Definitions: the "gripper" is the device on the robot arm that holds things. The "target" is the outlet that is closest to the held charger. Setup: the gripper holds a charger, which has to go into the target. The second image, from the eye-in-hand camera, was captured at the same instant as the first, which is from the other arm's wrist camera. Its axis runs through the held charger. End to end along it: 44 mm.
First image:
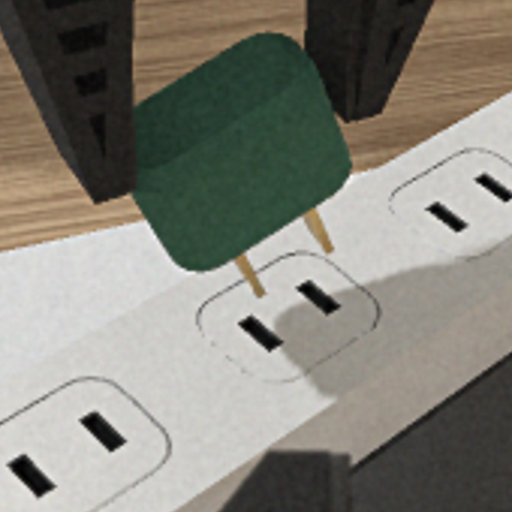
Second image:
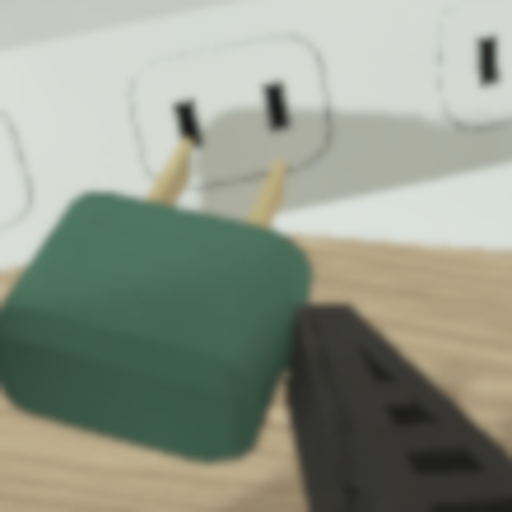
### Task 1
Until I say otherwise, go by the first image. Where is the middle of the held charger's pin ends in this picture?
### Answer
(287, 262)

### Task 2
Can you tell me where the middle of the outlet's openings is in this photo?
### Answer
(289, 314)

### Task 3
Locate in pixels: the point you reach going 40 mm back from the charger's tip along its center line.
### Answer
(216, 119)

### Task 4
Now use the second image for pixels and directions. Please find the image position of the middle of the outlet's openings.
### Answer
(232, 116)

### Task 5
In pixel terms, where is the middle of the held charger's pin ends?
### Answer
(233, 168)

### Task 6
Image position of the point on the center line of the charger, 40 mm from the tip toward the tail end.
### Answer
(126, 374)

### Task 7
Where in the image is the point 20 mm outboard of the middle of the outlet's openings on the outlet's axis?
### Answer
(251, 193)

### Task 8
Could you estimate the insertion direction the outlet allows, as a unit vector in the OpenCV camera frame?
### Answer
[-0.01, -0.46, 0.89]

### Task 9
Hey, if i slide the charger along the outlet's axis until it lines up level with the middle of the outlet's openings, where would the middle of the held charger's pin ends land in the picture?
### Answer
(221, 118)

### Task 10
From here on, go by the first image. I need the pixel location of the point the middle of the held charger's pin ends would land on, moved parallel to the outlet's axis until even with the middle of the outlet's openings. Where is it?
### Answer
(282, 319)

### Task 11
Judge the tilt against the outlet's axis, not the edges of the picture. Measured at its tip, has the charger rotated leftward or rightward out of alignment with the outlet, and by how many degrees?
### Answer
Rightward, 17°

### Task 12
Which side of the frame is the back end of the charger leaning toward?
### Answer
Left

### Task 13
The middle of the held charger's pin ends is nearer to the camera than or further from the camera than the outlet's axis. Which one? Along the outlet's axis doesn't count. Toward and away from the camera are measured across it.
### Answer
nearer

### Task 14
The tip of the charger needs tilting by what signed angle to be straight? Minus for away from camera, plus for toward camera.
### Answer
+16°

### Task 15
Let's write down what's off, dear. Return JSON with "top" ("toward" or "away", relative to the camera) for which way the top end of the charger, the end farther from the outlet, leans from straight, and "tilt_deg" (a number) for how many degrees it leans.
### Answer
{"top": "toward", "tilt_deg": 16}

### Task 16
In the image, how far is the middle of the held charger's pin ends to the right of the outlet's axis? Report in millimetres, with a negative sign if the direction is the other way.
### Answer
-1

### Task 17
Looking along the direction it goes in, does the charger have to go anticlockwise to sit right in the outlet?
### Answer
Yes

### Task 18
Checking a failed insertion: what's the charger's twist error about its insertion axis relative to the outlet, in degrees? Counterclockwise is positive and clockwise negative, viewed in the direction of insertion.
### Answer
-13°

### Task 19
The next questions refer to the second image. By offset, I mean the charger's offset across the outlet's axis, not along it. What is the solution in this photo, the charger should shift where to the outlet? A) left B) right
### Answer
B

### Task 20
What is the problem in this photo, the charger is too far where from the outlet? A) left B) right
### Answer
A

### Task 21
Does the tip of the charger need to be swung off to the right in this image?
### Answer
No.
